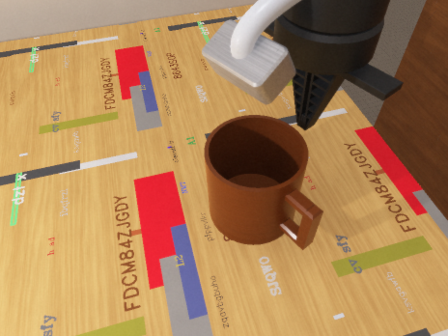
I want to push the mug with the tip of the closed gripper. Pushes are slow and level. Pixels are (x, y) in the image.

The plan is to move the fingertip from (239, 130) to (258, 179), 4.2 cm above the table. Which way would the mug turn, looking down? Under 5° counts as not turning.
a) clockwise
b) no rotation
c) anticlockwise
b
